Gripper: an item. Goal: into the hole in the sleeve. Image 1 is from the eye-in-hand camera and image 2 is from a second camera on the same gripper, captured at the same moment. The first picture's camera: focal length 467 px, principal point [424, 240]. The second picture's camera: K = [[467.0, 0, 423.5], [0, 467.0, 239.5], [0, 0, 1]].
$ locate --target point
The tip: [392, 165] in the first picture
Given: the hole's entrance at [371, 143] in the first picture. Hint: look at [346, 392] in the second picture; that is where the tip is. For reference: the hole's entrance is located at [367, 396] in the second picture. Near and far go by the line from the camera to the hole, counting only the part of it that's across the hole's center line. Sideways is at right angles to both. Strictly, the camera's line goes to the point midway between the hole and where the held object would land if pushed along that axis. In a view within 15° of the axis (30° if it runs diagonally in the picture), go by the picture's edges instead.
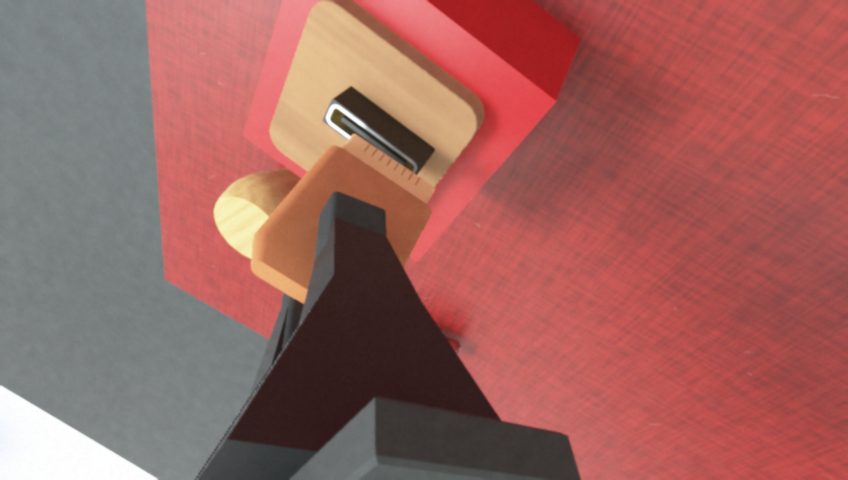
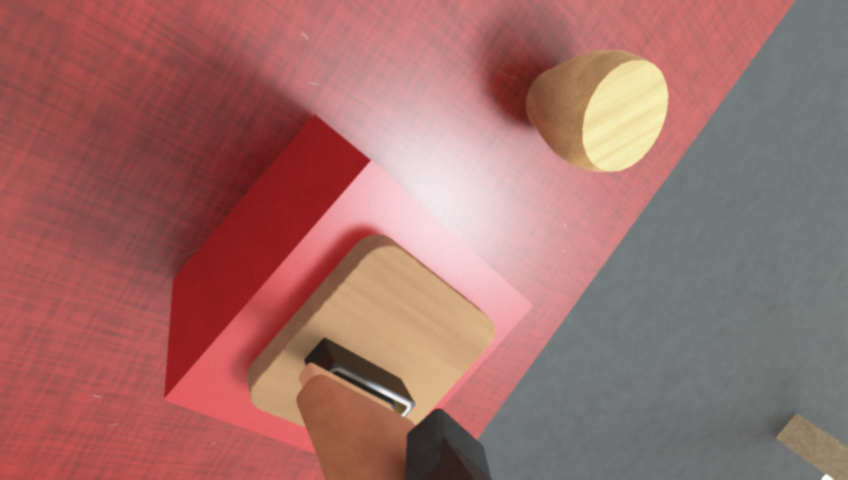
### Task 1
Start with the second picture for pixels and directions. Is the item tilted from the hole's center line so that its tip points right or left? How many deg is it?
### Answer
Left, 4°
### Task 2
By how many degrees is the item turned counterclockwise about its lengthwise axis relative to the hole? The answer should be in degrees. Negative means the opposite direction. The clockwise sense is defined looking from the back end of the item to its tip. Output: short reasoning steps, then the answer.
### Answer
Across its tip, its midline runs from [340, 400] to [352, 384]
Matched to the hole, that would run from [340, 400] to [352, 384]
So it's rolled about 0°
Answer: 0
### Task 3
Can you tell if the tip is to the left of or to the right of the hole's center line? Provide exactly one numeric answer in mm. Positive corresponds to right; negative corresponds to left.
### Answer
-4.5
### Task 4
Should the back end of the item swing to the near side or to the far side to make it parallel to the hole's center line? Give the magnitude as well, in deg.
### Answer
Far side, 7°
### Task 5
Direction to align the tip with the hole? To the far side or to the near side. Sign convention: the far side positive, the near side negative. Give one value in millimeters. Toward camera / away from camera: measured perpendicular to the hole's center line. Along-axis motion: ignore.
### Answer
7.8
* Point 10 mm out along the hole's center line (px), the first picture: [356, 158]
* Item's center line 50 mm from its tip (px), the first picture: [305, 293]
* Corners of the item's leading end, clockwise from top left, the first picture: [353, 132], [436, 187], [429, 197], [348, 143]
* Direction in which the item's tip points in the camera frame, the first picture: [0.35, -0.69, 0.64]
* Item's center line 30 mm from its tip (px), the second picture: [391, 471]
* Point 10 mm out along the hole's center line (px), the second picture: [379, 422]
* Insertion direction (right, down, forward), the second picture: [-0.41, -0.40, 0.82]
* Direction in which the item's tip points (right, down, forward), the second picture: [-0.44, -0.26, 0.86]
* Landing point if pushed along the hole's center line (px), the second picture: [344, 385]
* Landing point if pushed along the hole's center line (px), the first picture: [396, 161]
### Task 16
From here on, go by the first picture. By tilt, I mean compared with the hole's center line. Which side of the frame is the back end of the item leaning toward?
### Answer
Right
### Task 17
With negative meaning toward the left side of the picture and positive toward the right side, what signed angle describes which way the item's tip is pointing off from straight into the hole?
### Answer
-5°
